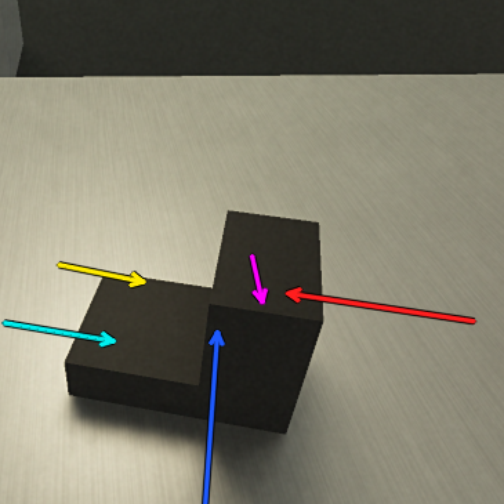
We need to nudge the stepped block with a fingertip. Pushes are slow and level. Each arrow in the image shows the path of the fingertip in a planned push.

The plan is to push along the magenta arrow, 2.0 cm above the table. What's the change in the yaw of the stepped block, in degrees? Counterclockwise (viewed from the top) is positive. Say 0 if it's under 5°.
-24
